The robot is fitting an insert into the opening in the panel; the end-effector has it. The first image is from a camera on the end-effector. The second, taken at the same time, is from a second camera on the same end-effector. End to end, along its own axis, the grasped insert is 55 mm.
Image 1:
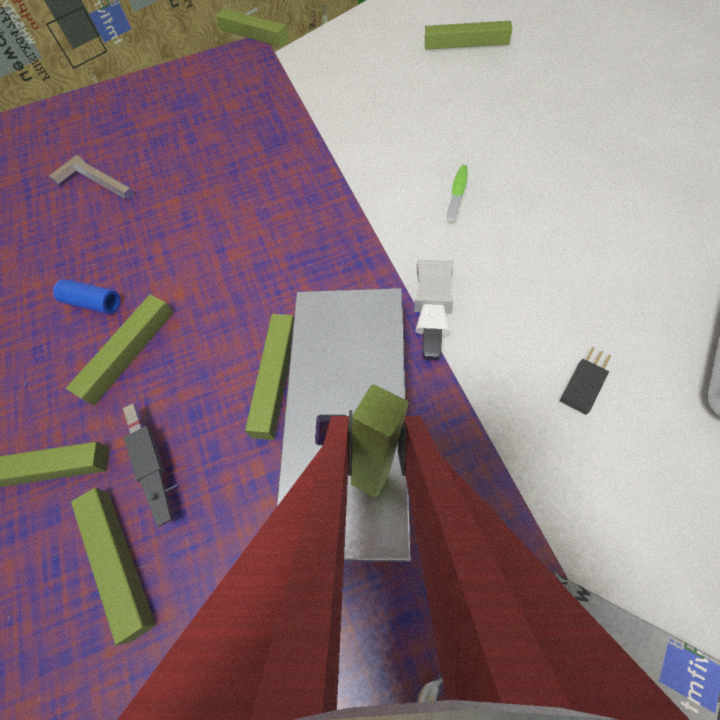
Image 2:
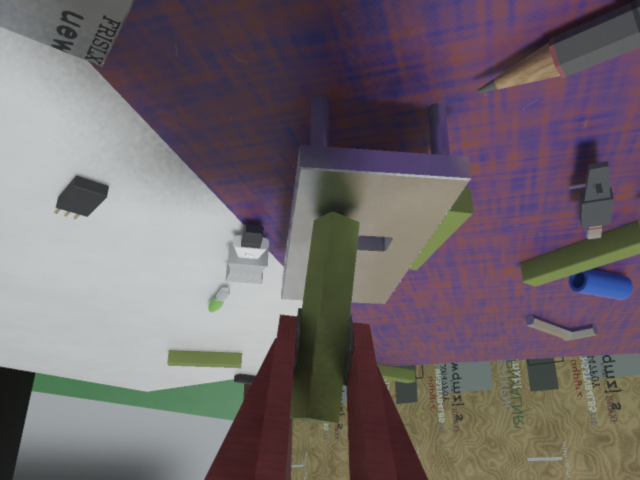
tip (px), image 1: (369, 478)
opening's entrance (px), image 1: (331, 429)
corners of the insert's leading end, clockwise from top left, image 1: (363, 458), (390, 472), (376, 498), (349, 483)
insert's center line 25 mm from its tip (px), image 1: (373, 452)
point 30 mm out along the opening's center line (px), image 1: (318, 397)
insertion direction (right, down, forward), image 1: [0.08, 0.46, 0.89]
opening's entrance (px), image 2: (372, 243)
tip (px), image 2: (336, 221)
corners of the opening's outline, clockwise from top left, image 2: (357, 235), (393, 237), (386, 251), (351, 249)
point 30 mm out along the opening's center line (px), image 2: (374, 336)
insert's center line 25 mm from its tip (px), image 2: (326, 305)
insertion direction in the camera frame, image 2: [0.01, -0.91, 0.41]
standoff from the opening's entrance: 1.7 mm
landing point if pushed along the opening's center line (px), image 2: (336, 216)
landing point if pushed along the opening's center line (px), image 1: (370, 479)
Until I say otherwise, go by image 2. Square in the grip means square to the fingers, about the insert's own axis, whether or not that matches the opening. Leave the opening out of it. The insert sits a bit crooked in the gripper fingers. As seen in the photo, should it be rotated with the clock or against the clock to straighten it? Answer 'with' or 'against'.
against
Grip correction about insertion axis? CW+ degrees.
-29°
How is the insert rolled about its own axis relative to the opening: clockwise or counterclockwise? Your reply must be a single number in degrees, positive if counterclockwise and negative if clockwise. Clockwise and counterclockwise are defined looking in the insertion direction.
-28
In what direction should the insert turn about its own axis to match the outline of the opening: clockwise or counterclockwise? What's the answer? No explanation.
counterclockwise
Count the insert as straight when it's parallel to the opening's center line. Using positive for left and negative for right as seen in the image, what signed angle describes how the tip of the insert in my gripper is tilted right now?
-6°
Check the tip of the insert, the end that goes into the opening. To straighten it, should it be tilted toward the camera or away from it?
Away from it
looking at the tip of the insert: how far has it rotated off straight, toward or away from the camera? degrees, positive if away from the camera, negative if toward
-2°
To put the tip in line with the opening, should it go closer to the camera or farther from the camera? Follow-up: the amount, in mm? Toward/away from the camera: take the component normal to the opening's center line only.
19.7 mm farther
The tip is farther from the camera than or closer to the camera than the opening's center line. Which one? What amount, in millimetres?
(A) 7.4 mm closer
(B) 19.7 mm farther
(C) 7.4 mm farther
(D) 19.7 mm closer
D
